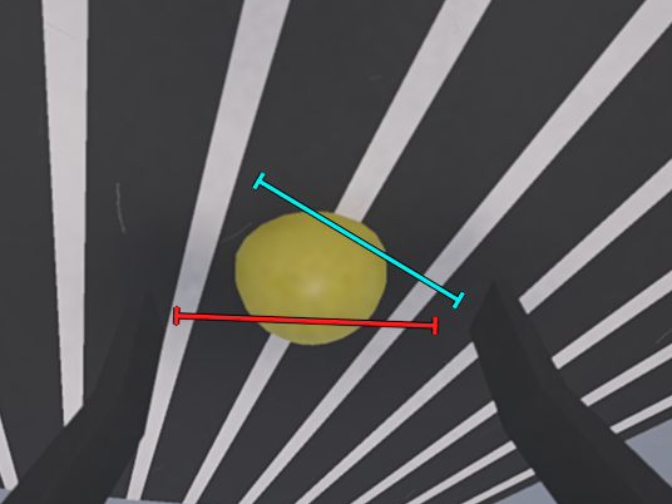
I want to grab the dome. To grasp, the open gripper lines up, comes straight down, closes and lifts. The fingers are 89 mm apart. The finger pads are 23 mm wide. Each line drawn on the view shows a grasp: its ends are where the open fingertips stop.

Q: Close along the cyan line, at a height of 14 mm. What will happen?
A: It slips out as the fingers close.
